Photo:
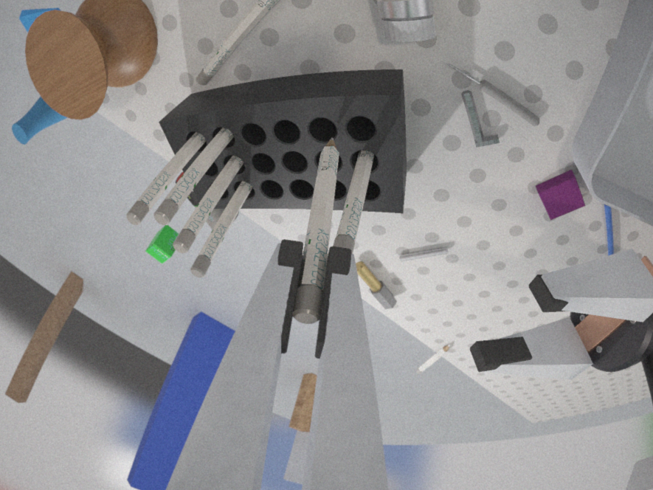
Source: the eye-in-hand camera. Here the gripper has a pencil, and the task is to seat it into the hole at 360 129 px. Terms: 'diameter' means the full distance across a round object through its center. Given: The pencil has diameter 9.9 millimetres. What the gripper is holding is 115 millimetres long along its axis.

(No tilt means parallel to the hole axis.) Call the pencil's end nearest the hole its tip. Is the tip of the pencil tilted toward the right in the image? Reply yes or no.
no
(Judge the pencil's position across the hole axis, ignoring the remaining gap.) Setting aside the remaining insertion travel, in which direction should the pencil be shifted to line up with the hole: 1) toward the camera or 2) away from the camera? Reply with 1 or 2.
1
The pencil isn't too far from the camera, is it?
Yes, it is.
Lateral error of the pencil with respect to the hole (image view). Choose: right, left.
Left
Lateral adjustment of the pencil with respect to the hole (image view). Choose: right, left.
Right
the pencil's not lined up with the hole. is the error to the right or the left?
to the left
